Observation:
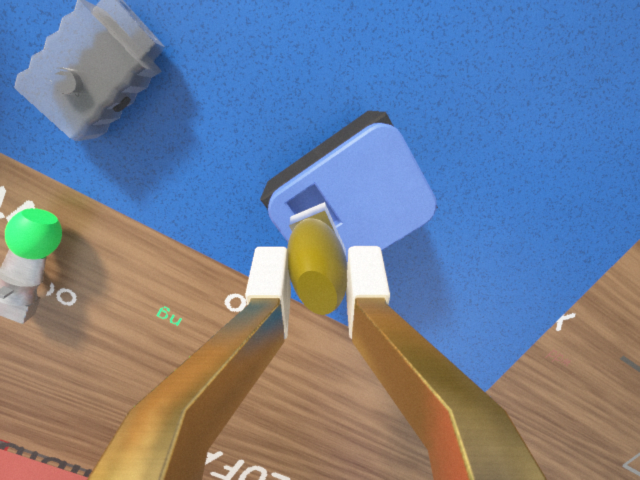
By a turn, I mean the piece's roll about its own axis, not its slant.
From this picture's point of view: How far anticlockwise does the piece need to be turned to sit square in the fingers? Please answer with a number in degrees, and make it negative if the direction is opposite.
-23
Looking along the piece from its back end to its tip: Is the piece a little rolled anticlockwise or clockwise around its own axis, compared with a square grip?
Anticlockwise
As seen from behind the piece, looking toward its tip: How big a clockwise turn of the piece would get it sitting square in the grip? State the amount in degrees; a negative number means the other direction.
23
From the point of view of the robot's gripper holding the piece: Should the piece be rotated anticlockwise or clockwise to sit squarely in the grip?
Clockwise
